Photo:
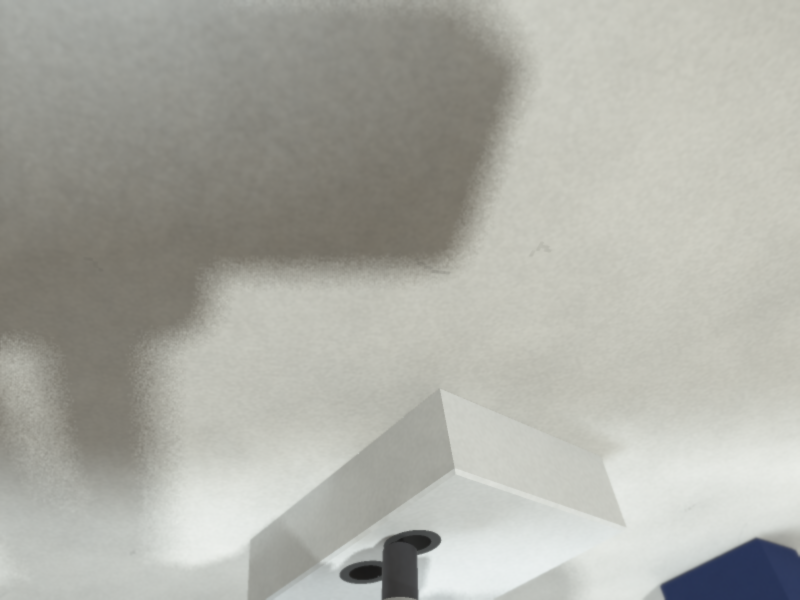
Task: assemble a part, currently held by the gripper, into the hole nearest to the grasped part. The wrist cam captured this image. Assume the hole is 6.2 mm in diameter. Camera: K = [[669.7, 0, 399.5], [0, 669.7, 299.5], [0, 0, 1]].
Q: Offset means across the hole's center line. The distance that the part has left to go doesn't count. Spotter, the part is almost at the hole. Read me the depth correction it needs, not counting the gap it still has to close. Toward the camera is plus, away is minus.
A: -2.6 mm

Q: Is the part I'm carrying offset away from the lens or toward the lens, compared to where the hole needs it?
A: It's offset toward the lens.

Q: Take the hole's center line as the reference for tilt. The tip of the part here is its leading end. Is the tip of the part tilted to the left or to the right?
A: The tip is tilted to the right.

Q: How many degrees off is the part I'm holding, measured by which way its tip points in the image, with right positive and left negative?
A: 6°

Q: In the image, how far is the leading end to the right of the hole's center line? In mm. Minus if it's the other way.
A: -2.1

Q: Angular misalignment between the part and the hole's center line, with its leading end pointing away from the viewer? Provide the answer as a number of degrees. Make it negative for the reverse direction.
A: 10

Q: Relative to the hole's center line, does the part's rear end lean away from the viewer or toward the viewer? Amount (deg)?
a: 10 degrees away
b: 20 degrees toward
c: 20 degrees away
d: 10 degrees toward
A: d

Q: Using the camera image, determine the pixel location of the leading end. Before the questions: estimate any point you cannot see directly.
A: (399, 547)

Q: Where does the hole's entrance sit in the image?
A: (412, 543)

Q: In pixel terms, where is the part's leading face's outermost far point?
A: (400, 554)

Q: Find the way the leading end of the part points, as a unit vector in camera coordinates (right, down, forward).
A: [0.00, -0.59, 0.81]

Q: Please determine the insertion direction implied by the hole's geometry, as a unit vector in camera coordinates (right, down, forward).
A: [-0.11, -0.71, 0.69]

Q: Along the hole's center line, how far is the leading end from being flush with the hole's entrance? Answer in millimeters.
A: 1.6 mm

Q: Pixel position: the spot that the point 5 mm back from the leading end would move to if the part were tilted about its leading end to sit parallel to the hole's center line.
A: (403, 579)

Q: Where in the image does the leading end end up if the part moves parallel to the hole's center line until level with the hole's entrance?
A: (398, 537)
